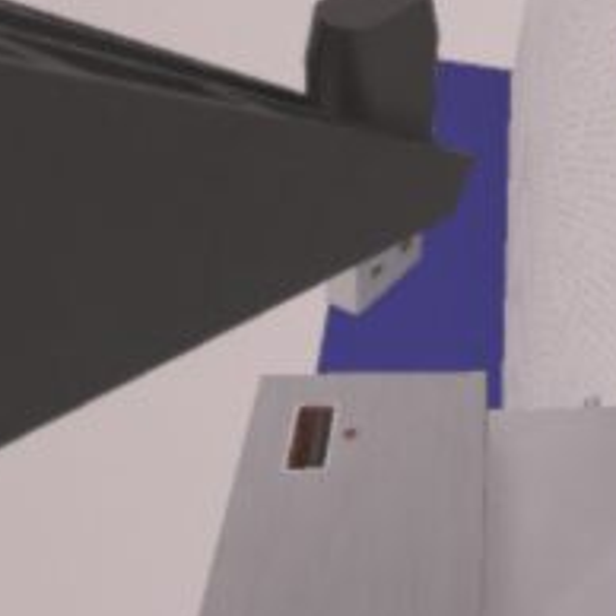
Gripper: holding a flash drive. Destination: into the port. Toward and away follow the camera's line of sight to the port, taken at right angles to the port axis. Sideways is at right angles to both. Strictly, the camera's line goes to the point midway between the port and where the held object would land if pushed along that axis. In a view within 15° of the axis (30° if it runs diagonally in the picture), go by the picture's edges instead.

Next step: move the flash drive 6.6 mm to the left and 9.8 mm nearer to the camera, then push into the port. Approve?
Not yet. That move goes the wrong way. Tilt the flash drive's back end 3 deg to the right and 6 deg further from the camera, pivoting on its tip. Turn it 33 deg anticlockwise, as seen from its back end. Shift the flash drive 6.6 mm to the left and 9.8 mm further from the camera. Then push it straight in.
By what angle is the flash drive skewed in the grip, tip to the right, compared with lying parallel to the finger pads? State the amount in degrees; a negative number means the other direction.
-4
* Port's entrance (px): (311,436)
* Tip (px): (375,278)
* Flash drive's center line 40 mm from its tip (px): (375,36)
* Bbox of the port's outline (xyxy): [285, 404, 335, 470]
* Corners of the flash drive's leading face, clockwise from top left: (325,301), (392,244), (421,258), (357,316)
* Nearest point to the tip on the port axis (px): (320,229)
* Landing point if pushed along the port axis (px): (357,482)
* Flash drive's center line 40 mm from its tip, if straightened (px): (398,18)
